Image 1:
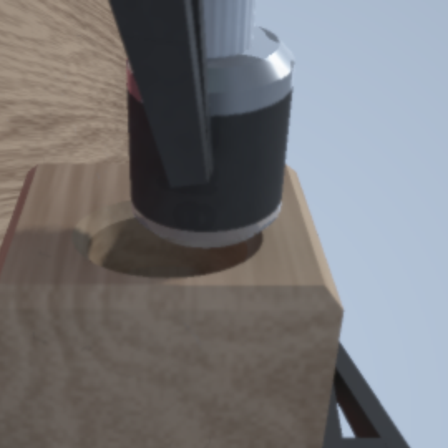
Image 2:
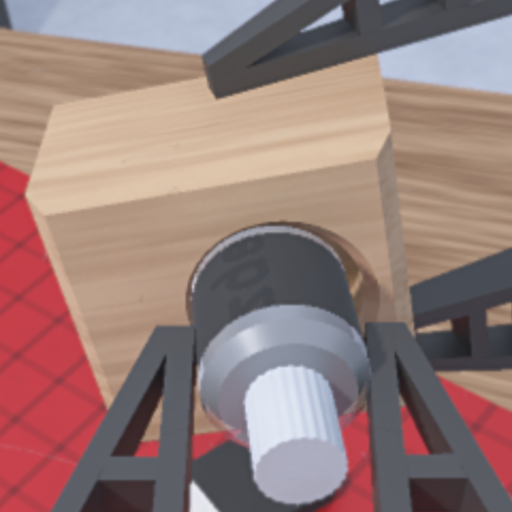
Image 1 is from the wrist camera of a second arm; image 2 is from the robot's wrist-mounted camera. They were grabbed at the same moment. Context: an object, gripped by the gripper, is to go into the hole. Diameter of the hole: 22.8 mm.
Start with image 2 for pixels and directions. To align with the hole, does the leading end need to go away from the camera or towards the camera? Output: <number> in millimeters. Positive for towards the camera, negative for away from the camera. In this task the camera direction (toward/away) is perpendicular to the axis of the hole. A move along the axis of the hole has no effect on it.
-5.0
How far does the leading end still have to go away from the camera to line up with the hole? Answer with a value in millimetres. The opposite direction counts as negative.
5.0
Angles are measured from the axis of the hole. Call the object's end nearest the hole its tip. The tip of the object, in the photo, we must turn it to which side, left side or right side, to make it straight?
right
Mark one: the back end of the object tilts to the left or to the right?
right
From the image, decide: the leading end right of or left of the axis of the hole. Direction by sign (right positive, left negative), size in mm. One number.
-2.0
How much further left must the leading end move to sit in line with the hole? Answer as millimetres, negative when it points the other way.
-2.0
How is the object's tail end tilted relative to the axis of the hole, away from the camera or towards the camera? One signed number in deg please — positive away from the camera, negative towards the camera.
0
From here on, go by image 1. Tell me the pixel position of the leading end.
(204, 216)
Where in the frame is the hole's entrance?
(167, 234)
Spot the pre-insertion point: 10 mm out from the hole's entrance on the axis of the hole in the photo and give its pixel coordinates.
(168, 164)
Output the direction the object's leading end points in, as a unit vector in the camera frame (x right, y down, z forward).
[0.03, 0.73, 0.68]
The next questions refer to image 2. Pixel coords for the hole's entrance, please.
(282, 305)
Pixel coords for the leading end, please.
(267, 284)
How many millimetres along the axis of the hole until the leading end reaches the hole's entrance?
2.2 mm
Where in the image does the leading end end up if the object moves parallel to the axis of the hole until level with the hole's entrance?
(267, 275)
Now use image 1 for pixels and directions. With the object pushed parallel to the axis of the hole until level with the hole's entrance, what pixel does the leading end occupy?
(204, 230)
